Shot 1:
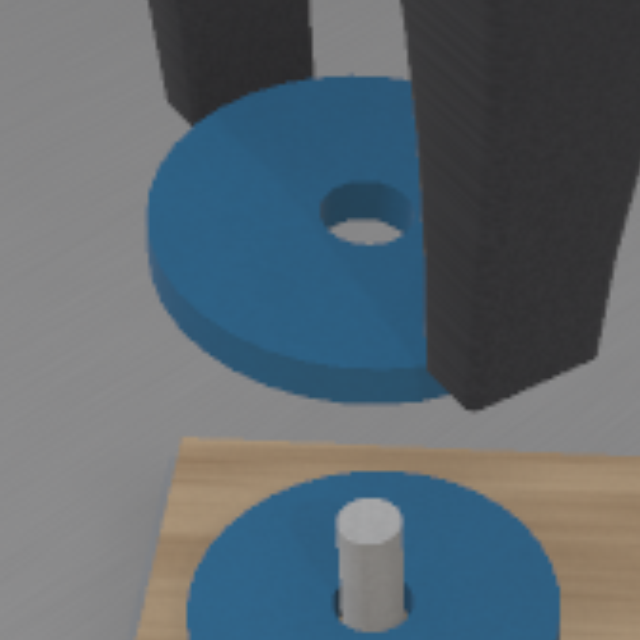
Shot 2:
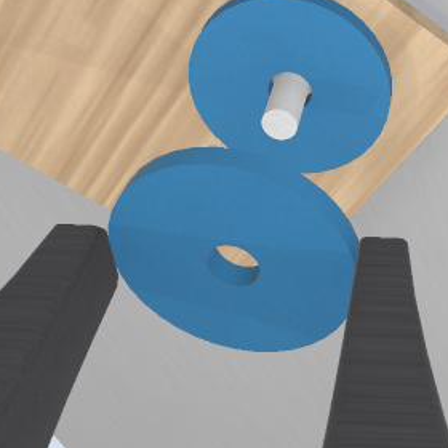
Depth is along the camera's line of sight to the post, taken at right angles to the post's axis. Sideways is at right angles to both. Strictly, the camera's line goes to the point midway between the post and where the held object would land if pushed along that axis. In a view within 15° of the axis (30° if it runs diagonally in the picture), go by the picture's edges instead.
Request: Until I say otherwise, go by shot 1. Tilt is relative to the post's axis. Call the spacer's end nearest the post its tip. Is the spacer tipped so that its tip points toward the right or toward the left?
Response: Its tip points toward the left.
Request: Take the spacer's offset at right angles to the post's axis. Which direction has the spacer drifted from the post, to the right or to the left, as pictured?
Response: It has drifted to the right.
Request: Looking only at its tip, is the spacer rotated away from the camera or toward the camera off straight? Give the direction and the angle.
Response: Away from the camera, 4°
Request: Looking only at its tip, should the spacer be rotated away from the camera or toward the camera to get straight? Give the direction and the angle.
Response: Toward the camera, 4°
